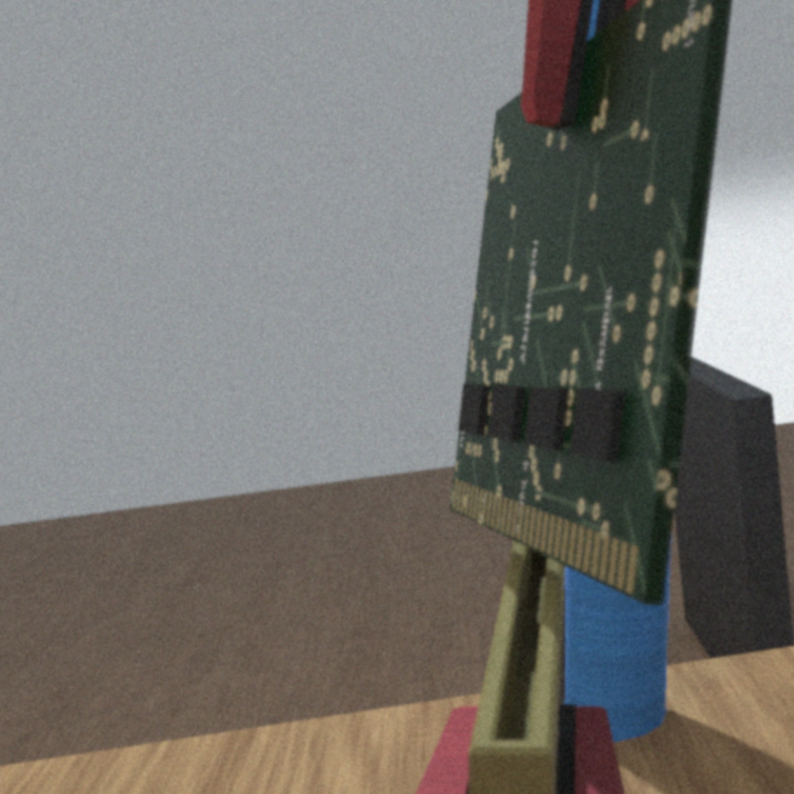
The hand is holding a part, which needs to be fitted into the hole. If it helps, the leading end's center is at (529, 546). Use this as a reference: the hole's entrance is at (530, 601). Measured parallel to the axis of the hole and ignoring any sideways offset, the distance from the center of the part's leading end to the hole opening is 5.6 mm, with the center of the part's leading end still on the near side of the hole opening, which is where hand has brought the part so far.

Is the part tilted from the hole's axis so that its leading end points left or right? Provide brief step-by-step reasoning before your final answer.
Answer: Leading end at (529, 546)
30 mm back along its center line: (564, 245)
If it were straight, that would be at (527, 240)
The difference has a component of 37.6 px right
At about 10.3 px/mm, that's 37.6 / 10.3 = 3.7 mm
Its tail end leans asin(3.7 / 30) = 7° that way, so its leading end points left
Answer: left
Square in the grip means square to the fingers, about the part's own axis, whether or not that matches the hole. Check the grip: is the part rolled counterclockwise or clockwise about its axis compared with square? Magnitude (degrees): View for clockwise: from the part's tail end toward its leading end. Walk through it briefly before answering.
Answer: Across its leading end, its midline runs from (522, 545) to (537, 546)
Square in the fingers, that would run from (522, 545) to (537, 546)
So it's rolled about 0°
Answer: 0°
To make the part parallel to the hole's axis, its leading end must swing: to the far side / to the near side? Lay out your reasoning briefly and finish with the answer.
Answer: If it were straight, the part would be seen about 74° from end-on
It's seen about 84° from end-on
Its tail end leans 84 - 74 = 10° to the far side, so its leading end points to the near side
Answer: far side
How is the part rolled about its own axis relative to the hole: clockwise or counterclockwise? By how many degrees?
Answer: counterclockwise, 19°
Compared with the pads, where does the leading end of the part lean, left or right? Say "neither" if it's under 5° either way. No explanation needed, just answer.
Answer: neither
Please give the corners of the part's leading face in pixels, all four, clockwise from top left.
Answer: (451, 511), (464, 512), (657, 603), (637, 602)
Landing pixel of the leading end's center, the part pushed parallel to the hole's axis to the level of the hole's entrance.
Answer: (530, 601)
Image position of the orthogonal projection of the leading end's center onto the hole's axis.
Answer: (529, 546)
